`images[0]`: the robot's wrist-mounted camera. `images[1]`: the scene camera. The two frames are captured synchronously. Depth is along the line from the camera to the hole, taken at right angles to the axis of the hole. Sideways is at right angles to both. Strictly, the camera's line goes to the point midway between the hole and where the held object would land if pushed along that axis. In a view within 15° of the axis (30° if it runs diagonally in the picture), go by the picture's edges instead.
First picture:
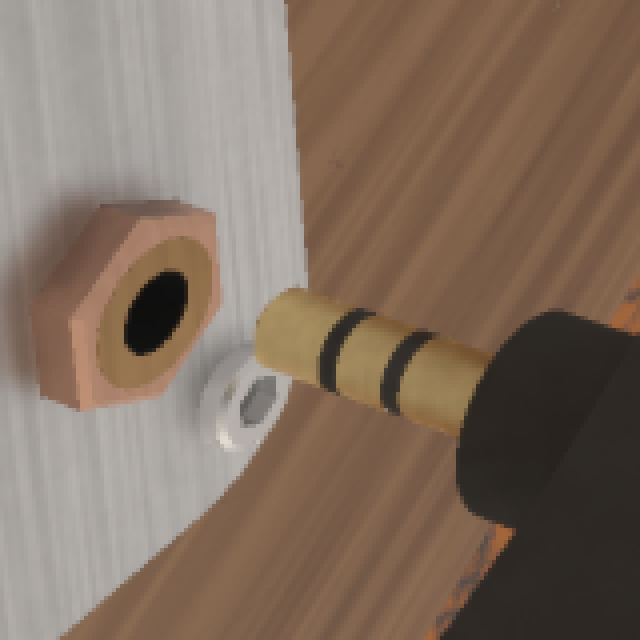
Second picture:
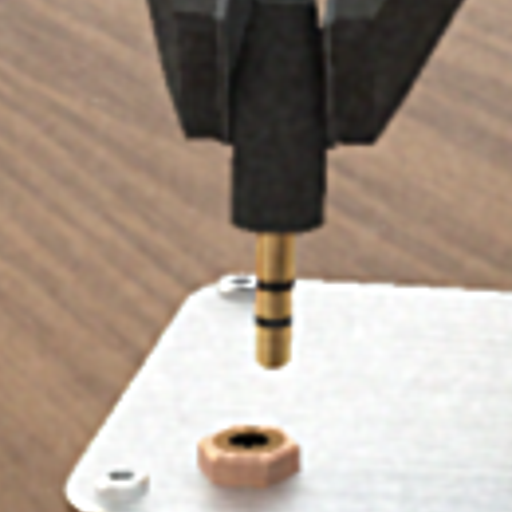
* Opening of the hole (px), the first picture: (155, 312)
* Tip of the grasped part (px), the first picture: (274, 323)
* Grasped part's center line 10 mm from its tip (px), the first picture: (450, 386)
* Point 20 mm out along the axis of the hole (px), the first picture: (506, 442)
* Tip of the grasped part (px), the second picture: (272, 365)
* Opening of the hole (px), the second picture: (249, 440)
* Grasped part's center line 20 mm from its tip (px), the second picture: (279, 157)
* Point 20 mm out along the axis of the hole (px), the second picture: (251, 235)
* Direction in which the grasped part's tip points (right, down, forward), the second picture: [-0.08, 0.97, 0.24]
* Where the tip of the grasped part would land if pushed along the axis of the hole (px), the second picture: (271, 440)
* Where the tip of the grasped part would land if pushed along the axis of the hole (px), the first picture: (148, 277)

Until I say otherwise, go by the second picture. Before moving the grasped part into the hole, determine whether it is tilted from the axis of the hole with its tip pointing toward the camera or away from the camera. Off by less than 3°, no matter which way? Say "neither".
neither

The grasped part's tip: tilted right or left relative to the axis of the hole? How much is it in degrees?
Left, 1°

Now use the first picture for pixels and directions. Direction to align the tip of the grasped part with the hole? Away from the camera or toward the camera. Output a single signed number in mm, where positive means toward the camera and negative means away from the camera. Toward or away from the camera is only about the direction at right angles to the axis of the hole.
-1.6
